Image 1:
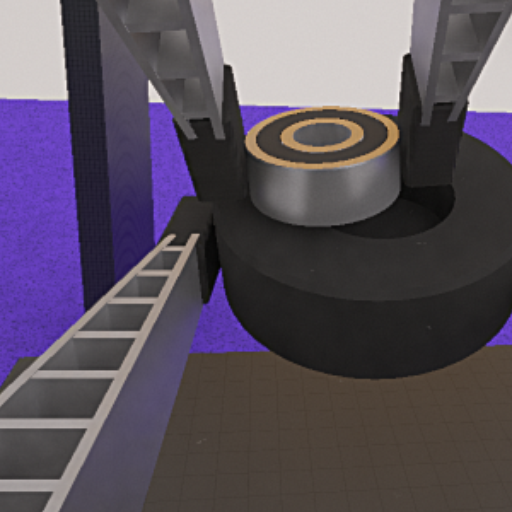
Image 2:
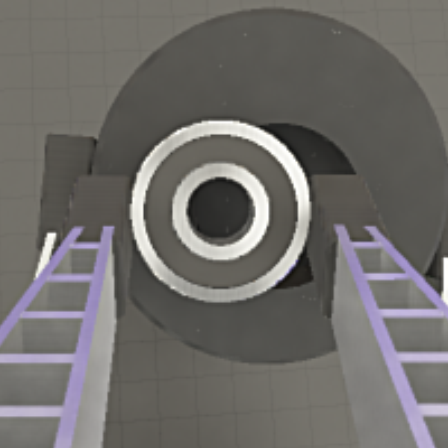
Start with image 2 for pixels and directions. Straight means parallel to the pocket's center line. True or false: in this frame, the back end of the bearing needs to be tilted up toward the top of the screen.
False

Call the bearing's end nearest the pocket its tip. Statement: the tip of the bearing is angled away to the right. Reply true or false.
true

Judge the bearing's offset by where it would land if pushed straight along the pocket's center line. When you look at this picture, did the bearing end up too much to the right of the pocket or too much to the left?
left

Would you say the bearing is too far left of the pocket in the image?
Yes

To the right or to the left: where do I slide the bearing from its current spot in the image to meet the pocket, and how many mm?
To the right, 12.3 mm
